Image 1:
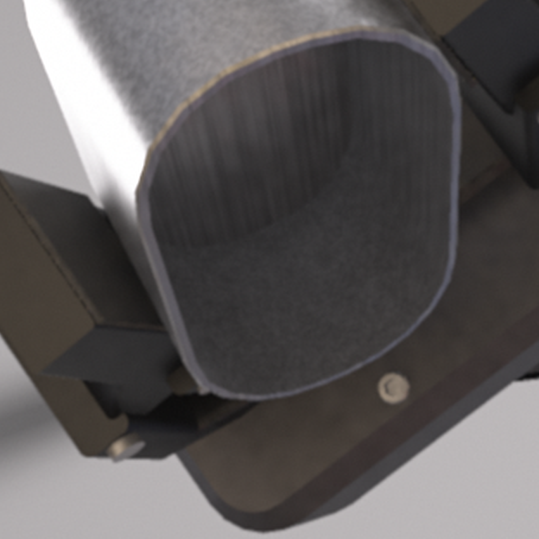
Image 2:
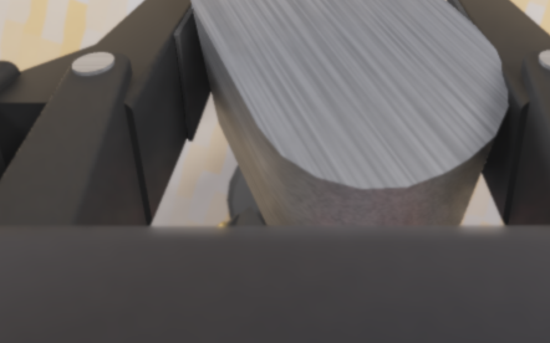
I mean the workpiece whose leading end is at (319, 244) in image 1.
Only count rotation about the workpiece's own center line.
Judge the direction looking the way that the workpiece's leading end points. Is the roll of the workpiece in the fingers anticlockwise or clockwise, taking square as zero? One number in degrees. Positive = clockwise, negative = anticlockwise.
-30
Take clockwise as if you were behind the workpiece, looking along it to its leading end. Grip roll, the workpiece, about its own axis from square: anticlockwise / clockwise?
anticlockwise
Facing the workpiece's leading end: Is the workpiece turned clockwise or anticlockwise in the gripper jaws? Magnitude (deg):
clockwise, 30 deg
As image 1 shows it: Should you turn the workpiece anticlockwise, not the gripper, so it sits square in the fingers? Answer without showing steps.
yes
